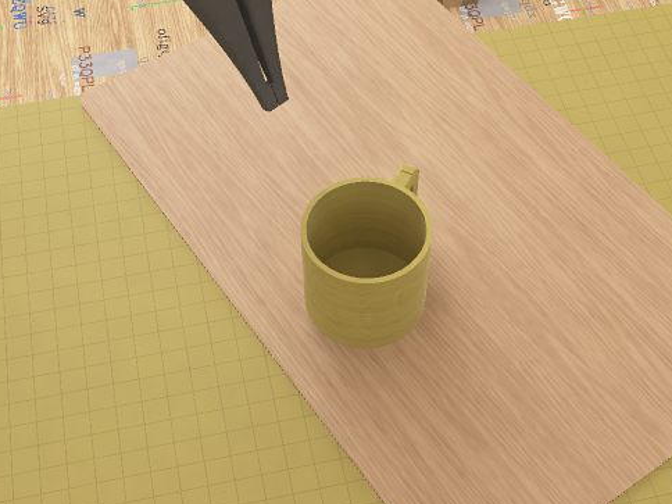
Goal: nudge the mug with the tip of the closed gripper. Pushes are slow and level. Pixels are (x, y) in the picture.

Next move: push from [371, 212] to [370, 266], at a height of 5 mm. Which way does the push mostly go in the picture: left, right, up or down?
down

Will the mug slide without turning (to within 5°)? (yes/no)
yes
